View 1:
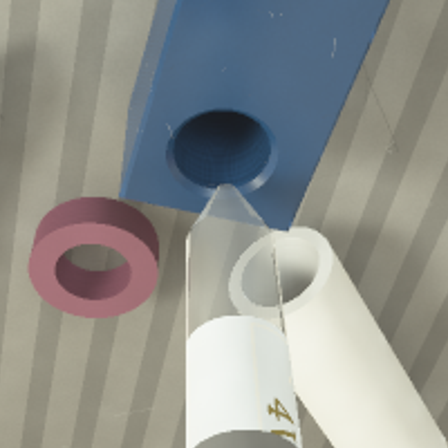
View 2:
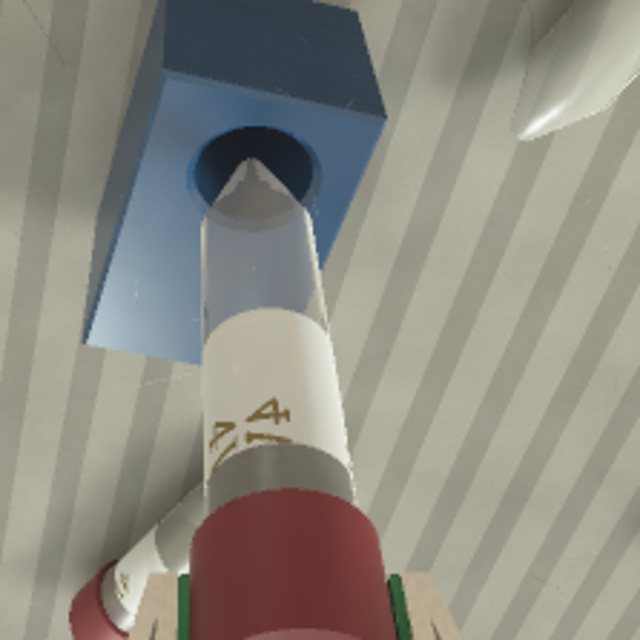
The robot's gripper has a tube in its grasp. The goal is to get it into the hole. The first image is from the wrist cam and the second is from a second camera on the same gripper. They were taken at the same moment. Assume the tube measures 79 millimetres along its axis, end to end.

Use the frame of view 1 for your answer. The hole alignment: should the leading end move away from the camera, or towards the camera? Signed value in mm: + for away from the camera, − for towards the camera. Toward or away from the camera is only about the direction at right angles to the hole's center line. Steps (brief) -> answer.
View 1: leading end at (226, 191), hole at (222, 155)
View 2: leading end at (251, 169), hole at (254, 179)
Let g be the gap along the axis, d the offset away from view 1's camera, and s the offset to the right in view 1
s ≈ 0.4 mm
In view 1 it looks 7.4 mm out along the axis: 0.6 g + 0.8 d = 7.4
In view 2 it looks -1.7 mm out along the axis: 0.64 g - 0.77 d = -1.7
Solving: g = 4.5 mm, d = 5.9 mm
Answer: -5.9
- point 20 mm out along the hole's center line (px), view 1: (226, 220)
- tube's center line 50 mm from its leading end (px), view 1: (241, 411)
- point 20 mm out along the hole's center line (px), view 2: (260, 265)
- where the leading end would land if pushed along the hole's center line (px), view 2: (249, 152)
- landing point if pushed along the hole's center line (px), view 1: (225, 177)

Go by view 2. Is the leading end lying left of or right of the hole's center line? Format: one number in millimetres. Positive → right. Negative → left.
-0.4
